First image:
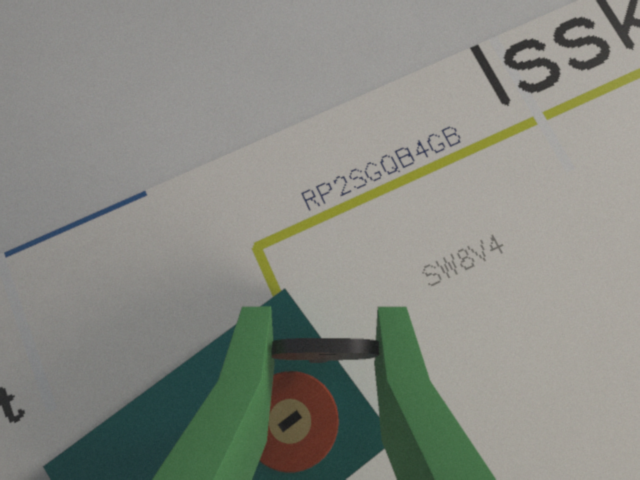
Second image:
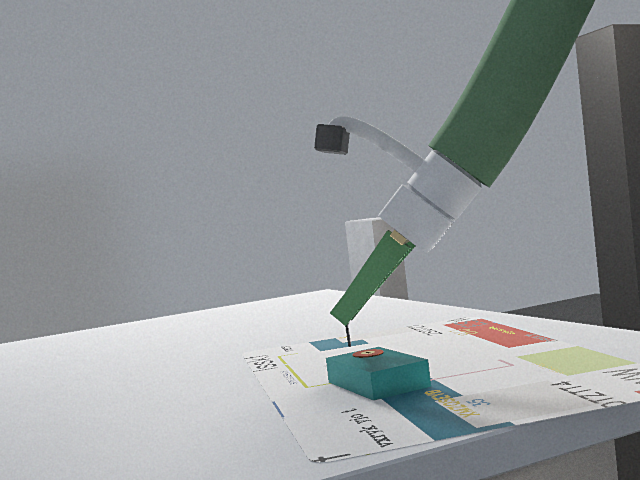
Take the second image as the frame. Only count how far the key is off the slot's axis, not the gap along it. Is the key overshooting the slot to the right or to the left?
left
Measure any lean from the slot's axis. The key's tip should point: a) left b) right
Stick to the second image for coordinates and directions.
a
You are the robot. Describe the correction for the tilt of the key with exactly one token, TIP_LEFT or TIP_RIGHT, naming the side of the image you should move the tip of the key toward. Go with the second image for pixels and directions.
TIP_LEFT
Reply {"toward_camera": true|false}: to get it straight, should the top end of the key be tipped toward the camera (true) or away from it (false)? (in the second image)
{"toward_camera": true}
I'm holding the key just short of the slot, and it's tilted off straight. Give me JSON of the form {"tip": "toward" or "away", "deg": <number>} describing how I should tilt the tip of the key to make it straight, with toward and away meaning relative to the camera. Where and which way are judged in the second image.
{"tip": "away", "deg": 7}
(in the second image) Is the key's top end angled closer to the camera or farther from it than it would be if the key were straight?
It's angled farther from the camera.
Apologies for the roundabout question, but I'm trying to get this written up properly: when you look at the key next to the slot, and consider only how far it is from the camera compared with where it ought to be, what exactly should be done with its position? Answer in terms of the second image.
Move it closer to the camera
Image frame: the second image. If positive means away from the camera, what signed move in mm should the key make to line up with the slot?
-10.1 mm
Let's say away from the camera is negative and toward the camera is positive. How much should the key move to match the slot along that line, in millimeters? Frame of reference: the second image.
+10.1 mm
